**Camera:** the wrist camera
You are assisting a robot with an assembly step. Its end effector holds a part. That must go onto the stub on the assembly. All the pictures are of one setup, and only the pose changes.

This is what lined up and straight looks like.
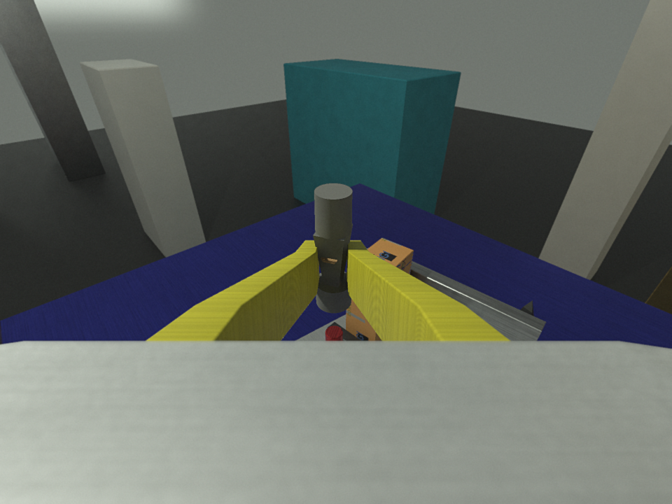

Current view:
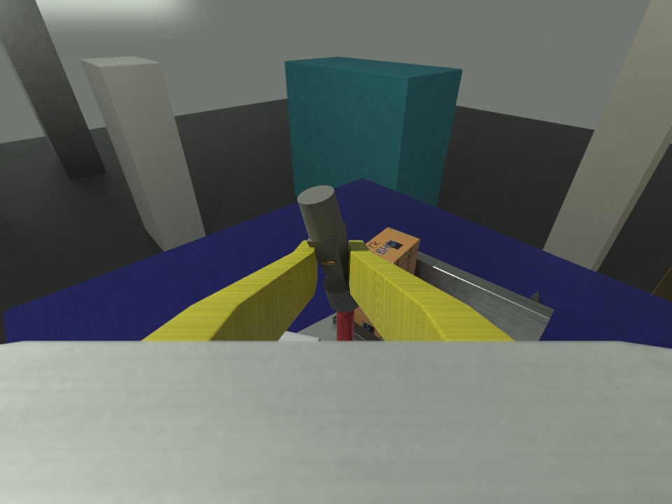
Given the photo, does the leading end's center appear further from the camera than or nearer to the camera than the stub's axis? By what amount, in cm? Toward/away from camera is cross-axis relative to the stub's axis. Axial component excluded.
Nearer, 0.44 cm
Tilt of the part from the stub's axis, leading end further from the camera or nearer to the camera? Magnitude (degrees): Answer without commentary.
Further, 2°

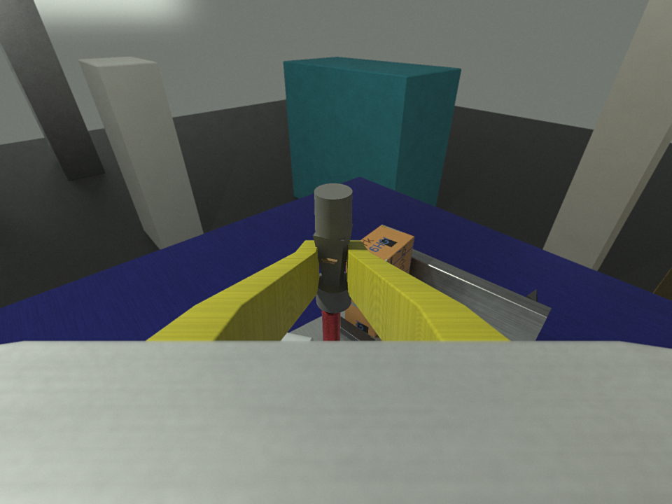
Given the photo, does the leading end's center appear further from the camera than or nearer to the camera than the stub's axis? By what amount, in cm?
Nearer, 0.07 cm
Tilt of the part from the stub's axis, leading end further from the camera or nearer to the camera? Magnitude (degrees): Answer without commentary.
0°

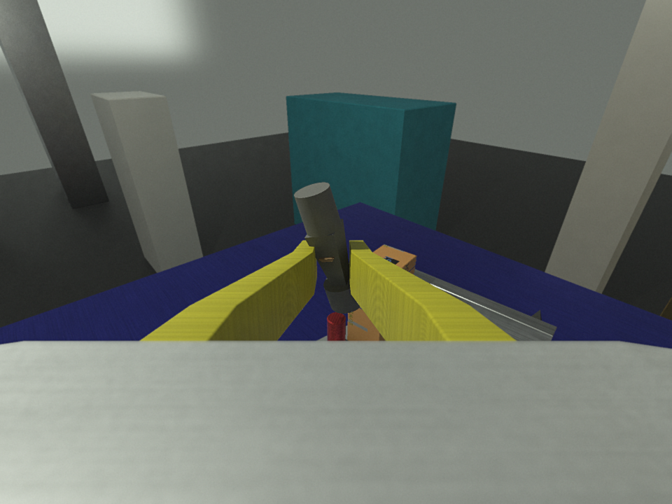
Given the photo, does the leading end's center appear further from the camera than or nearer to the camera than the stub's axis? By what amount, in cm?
Further, 0.04 cm

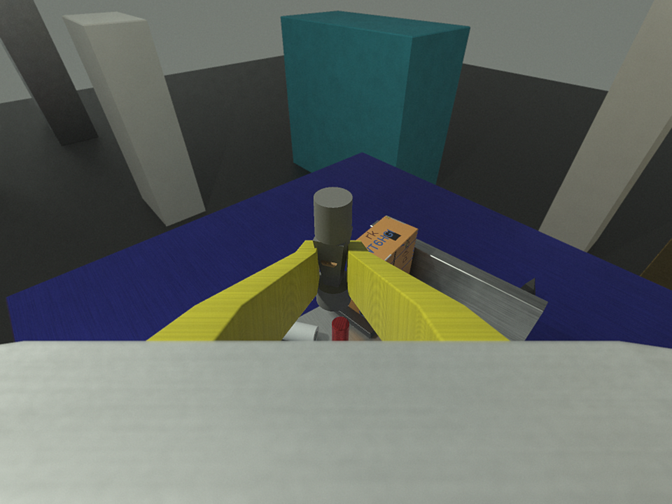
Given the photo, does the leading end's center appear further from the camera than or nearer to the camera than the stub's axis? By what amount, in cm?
Further, 0.10 cm
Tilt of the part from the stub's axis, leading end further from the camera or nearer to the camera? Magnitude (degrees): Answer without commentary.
0°

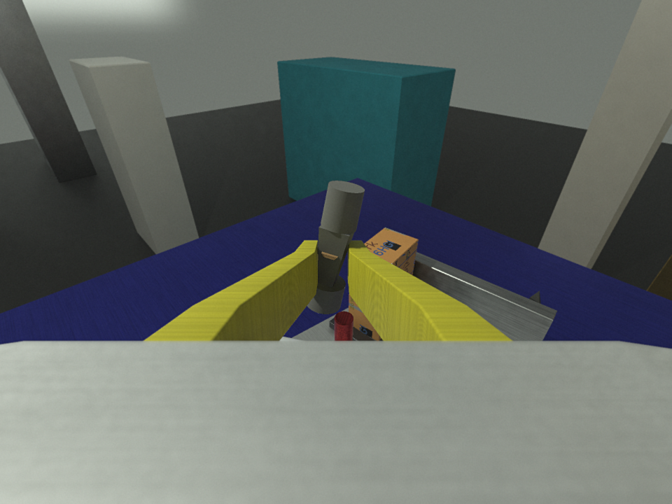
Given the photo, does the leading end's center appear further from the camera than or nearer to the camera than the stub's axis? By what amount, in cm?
Further, 0.22 cm
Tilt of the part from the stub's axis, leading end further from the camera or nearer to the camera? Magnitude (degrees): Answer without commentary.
Nearer, 7°
